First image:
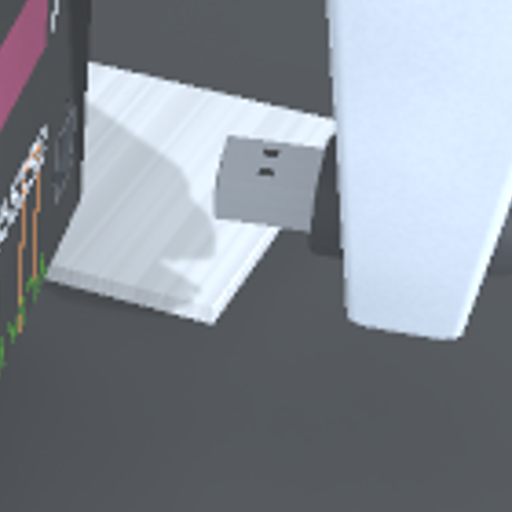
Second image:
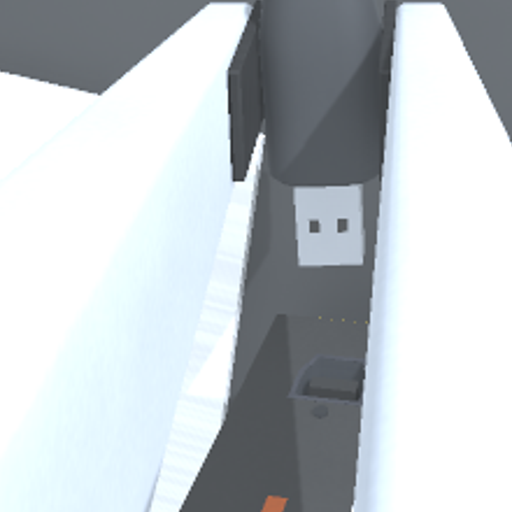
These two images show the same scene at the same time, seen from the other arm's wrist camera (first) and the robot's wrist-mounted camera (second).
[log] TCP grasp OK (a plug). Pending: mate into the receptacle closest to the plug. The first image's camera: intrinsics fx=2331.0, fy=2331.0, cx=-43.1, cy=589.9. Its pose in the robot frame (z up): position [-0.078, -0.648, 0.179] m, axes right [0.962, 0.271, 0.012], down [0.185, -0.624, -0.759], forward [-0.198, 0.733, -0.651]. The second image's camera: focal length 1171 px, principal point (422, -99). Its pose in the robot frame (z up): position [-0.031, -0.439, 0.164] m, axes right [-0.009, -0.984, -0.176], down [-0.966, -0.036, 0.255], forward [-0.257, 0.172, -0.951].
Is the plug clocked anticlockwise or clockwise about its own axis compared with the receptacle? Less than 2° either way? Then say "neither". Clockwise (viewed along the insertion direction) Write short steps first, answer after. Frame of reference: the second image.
Across its leading end, its midline runs from (302, 251) to (364, 250)
Matched to the receptacle, that would run from (303, 248) to (363, 253)
So it's rolled about 10° anticlockwise
Final answer: Anticlockwise
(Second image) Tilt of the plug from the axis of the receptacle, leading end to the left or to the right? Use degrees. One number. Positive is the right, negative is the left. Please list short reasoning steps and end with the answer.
Leading end at (333, 250)
30 mm back along its center line: (320, 31)
If it were straight, that would be at (326, 31)
The difference has a component of 5.7 px to the left
At about 8.24 px/mm, that's 5.7 / 8.24 = 0.7 mm
Its rear end leans asin(0.7 / 30) = 1° that way, so its leading end points to the right
Final answer: 1
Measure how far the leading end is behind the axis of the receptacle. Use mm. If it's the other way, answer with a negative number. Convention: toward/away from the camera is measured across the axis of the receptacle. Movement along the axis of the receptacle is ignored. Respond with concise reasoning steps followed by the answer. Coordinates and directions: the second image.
The second image: leading end at (333, 250), receptacle at (333, 378)
The first image: leading end at (219, 179), receptacle at (63, 156)
Let g be the gap along the axis, d the offset away from the second image's camera, and s the offset to the right in the second image
s ≈ 0.5 mm
In the second image it looks 15.2 mm out along the axis: 0.8 g + 0.6 d = 15.2
In the first image it looks 0.0 mm across the axis (down is positive): 0.69 d + 0.72 s = 0.0
Solving: g = 19.4 mm, d = -0.5 mm
Final answer: -0.5
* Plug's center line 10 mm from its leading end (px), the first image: (302, 191)
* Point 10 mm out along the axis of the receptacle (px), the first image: (143, 168)
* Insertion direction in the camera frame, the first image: [-0.96, -0.19, 0.20]
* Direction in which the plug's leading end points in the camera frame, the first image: [-0.97, -0.17, 0.18]
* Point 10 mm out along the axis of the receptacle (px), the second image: (331, 313)
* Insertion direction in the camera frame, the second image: [0.01, 0.97, 0.26]
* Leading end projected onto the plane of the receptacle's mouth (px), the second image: (337, 381)
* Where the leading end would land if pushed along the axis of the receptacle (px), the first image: (62, 156)
